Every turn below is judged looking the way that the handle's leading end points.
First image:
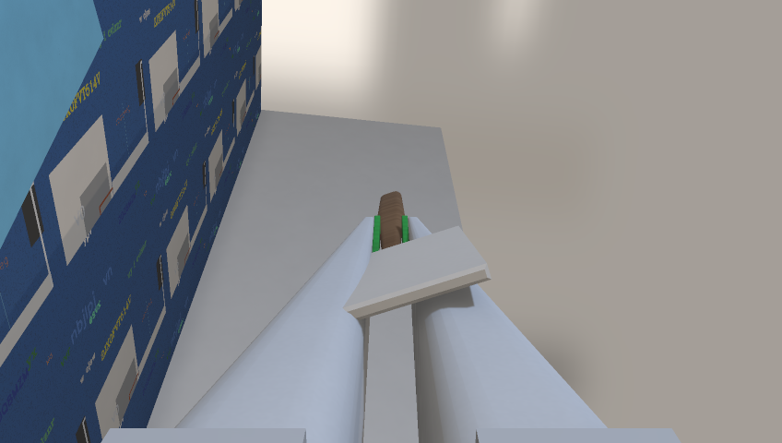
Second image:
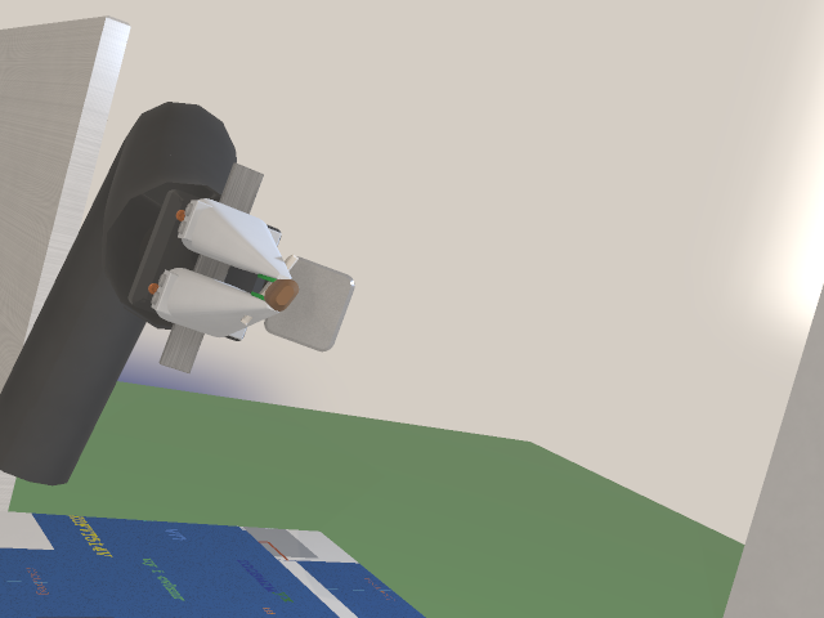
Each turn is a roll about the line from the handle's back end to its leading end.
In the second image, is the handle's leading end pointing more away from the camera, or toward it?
toward
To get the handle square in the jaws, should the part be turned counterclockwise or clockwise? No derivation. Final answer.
clockwise
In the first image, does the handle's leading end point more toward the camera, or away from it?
away
